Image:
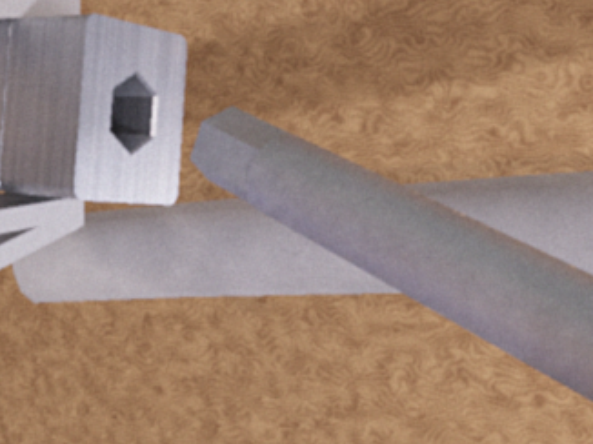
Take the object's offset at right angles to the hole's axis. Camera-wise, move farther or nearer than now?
Nearer
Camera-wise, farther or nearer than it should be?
Farther
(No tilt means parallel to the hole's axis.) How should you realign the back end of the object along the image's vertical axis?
Tilt it up
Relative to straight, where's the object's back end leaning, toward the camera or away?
It's leaning toward the camera.
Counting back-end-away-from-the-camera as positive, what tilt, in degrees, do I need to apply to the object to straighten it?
12 degrees
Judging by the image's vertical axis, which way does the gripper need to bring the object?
Up
